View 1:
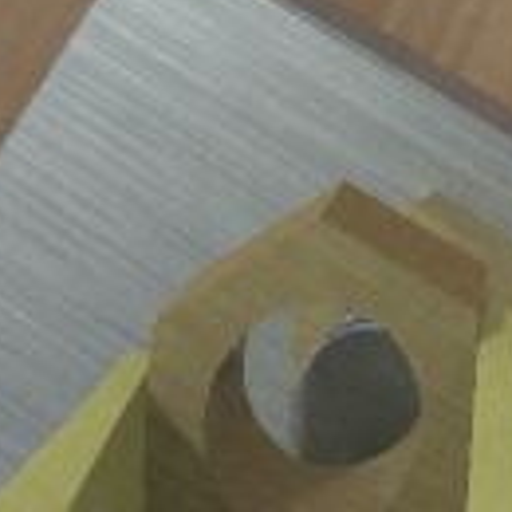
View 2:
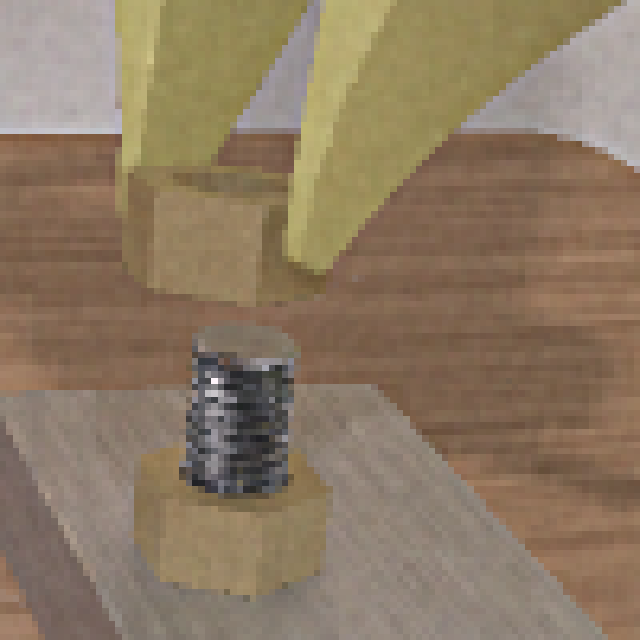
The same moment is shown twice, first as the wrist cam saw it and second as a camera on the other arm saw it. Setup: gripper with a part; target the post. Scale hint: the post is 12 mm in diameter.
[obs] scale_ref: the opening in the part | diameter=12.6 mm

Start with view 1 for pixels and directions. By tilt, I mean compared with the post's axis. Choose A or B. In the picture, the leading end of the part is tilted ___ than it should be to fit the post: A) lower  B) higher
B

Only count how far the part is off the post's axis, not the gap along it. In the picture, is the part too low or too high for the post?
It's too high in the picture.

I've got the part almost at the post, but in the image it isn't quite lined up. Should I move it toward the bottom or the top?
bottom

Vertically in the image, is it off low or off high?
High

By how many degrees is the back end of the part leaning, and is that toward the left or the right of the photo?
4°, toward the right.

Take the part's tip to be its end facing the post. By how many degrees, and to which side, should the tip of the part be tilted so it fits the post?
4° to the right

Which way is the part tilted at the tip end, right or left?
Left
